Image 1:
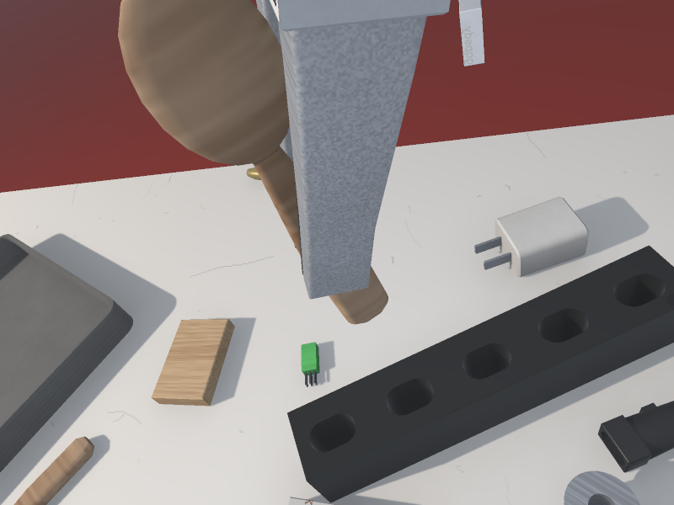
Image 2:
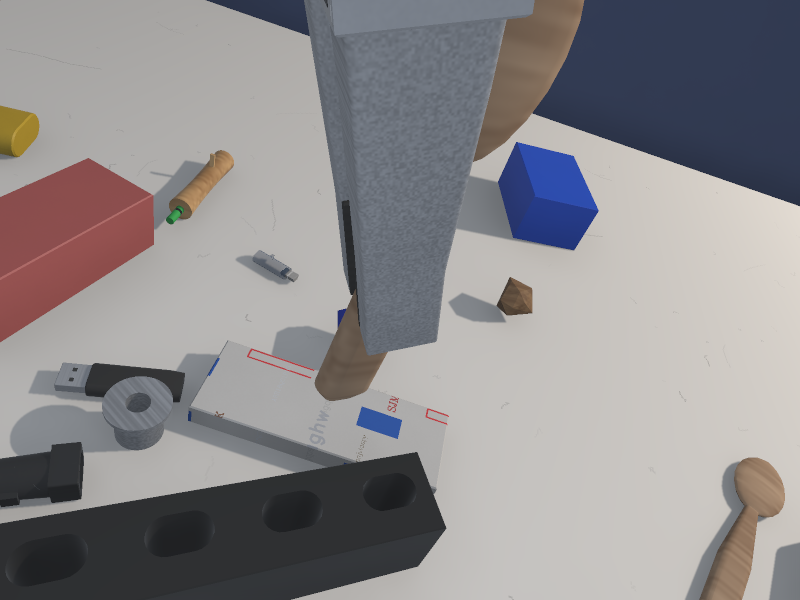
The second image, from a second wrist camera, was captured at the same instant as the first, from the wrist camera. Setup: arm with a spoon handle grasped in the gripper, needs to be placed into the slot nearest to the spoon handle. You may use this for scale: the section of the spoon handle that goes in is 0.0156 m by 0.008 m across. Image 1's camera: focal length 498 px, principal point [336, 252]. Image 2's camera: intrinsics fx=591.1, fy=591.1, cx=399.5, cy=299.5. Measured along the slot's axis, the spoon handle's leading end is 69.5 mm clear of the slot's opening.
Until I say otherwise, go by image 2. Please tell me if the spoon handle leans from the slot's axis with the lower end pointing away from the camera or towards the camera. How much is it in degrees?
towards, 4°
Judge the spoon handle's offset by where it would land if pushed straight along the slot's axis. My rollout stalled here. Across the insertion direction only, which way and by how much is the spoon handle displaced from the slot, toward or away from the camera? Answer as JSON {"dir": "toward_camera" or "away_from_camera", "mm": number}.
{"dir": "away_from_camera", "mm": 1}
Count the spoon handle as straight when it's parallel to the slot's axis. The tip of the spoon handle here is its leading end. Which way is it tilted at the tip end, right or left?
left
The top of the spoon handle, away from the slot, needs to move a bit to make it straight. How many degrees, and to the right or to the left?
5° to the left
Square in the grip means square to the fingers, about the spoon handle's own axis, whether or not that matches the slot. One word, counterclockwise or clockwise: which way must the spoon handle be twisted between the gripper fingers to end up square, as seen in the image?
clockwise
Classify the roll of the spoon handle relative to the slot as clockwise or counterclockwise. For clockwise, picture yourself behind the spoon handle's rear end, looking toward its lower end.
counterclockwise
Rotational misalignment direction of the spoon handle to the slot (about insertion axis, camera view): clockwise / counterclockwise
counterclockwise
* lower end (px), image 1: [370, 312]
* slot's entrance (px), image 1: [409, 396]
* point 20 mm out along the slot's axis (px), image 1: [401, 376]
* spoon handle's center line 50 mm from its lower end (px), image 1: [309, 219]
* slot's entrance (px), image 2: [292, 510]
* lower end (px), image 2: [337, 392]
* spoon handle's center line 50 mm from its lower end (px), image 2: [406, 253]
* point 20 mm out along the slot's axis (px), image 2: [301, 482]
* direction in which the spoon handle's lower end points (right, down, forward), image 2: [-0.36, 0.70, 0.61]
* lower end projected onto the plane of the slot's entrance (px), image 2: [298, 509]
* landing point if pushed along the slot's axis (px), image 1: [405, 398]
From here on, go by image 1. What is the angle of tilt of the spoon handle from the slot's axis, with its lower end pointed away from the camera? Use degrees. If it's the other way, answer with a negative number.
1
